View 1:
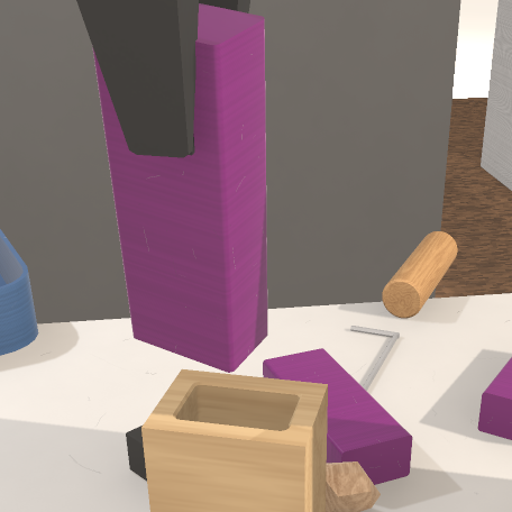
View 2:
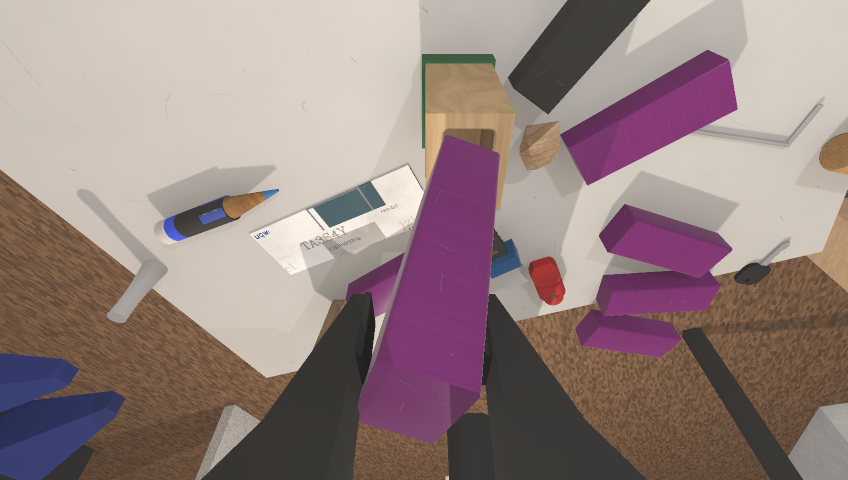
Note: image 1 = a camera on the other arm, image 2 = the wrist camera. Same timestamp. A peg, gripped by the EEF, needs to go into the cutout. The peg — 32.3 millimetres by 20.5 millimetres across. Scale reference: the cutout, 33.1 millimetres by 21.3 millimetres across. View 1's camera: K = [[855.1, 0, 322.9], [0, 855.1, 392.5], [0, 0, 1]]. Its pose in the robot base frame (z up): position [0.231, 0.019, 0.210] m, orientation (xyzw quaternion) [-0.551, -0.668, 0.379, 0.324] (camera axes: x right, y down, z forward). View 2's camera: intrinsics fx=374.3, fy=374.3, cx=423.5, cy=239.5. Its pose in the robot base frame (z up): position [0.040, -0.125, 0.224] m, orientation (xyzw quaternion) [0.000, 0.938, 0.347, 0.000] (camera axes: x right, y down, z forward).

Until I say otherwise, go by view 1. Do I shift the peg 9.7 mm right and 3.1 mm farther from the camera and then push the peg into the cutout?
No. Tilt the peg's back end 11° farther from the camera, pivoting on its leading end. Twist it 16° counterclockwise, as seen from its back end. Then make that move, and push it straight in.
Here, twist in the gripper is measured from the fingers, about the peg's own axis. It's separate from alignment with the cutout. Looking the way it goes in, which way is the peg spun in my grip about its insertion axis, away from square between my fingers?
Clockwise
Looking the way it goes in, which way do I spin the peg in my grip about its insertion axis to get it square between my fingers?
Counterclockwise
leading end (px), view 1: (201,334)
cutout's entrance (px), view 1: (238,404)
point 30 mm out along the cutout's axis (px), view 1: (235,312)
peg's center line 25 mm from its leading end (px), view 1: (195,257)
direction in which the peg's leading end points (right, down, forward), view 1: [-0.03, 0.75, 0.66]
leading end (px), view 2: (457,180)
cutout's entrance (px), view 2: (466,166)
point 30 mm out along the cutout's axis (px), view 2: (473,206)
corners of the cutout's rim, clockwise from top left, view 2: (443,130), (495,130), (486,198), (440,198)
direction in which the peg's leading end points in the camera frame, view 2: [0.19, -0.68, 0.71]
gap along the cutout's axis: 25.1 mm
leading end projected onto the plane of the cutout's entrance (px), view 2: (453,149)
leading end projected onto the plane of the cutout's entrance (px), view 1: (205,412)
